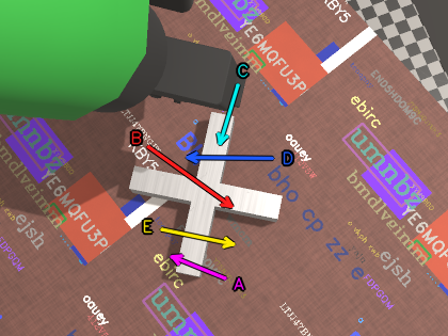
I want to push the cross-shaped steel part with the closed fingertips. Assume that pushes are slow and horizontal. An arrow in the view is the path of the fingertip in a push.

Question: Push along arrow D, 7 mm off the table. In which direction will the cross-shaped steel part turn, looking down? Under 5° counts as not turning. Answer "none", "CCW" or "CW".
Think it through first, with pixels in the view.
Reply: The push goes from [272, 158] to [188, 157].
In the view, it goes mostly left.
The center of mass is at [206, 194].
The push's line passes above the center of mass.
Pushing left, above the center of mass, turns it counterclockwise.
Answer: CCW
